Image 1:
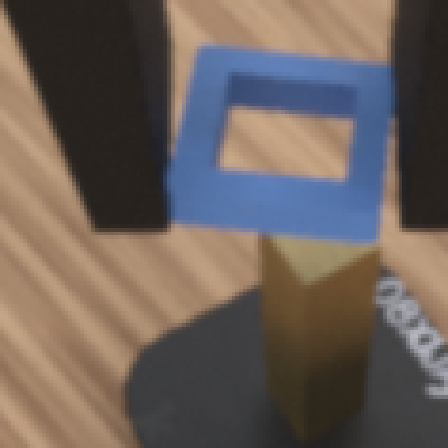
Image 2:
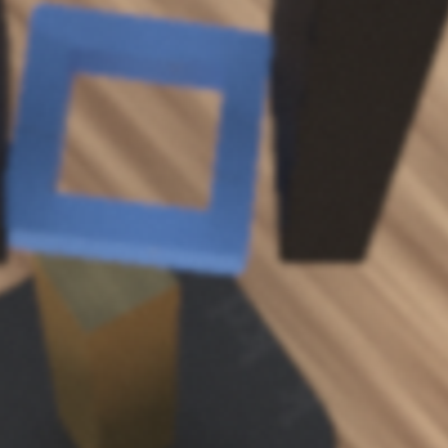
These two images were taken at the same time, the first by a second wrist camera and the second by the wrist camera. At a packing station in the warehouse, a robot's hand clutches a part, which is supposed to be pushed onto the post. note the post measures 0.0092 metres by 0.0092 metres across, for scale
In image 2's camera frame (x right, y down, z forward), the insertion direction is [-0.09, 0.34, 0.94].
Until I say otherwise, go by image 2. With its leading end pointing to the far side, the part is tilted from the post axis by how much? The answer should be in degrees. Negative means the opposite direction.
8
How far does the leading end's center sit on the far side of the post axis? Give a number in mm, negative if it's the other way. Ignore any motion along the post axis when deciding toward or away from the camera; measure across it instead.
2.0
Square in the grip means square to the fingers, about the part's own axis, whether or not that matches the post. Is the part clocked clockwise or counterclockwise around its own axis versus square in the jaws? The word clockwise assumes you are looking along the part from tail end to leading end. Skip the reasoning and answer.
clockwise
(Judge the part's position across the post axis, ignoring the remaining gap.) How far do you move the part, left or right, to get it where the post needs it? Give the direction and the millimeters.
3.4 mm left
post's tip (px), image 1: (319, 232)
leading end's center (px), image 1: (286, 159)
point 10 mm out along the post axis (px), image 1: (321, 175)
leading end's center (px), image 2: (140, 151)
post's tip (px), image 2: (104, 267)
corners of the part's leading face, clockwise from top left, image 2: (37, 28), (268, 58), (245, 277), (5, 248)
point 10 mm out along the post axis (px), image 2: (100, 210)
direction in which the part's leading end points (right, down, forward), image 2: [-0.09, 0.21, 0.97]
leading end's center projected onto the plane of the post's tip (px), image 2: (142, 244)
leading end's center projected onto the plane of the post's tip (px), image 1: (287, 250)
